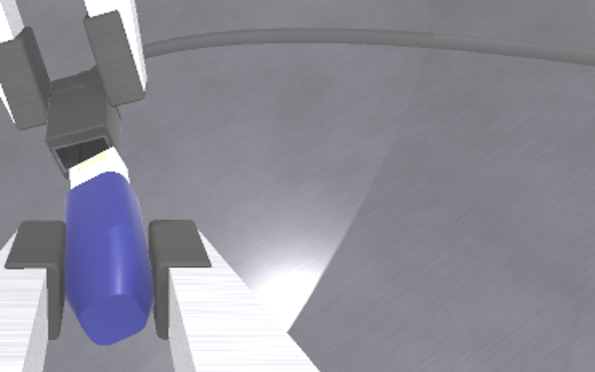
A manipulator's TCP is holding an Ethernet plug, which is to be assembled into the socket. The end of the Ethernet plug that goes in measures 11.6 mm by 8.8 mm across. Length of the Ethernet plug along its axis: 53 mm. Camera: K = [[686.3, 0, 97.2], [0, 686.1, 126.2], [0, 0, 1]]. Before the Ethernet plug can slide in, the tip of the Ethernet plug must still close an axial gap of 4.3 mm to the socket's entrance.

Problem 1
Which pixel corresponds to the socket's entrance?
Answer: (84, 153)
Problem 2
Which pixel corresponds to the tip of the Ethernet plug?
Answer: (98, 168)
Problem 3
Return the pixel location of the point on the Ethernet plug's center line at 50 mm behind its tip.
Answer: (111, 308)
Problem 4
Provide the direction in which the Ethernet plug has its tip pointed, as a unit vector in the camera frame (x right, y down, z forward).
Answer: [-0.04, -0.42, 0.91]
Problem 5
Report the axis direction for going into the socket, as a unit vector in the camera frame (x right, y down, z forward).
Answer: [0.00, -0.66, 0.75]
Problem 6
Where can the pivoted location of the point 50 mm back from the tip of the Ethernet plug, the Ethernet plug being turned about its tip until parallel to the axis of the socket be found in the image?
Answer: (97, 364)
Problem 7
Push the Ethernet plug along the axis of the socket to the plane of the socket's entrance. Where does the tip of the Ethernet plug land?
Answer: (98, 155)
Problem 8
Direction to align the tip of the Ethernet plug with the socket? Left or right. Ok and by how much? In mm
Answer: Left, 3.4 mm
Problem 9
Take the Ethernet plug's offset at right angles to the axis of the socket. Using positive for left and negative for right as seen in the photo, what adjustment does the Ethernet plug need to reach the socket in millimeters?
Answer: +3.4 mm
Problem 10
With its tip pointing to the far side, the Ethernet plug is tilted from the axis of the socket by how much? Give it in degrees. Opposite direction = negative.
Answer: +16.4
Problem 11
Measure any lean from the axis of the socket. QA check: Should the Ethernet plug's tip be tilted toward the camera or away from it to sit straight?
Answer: The tip should be tilted 16.4° toward the camera.
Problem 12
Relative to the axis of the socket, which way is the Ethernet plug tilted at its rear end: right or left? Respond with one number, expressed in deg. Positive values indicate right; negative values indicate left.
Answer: +2.4
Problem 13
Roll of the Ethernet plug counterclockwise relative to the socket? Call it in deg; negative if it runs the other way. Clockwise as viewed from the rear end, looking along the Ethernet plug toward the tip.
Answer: +10.2
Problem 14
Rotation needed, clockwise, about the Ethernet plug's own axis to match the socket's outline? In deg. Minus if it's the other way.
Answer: +10.2
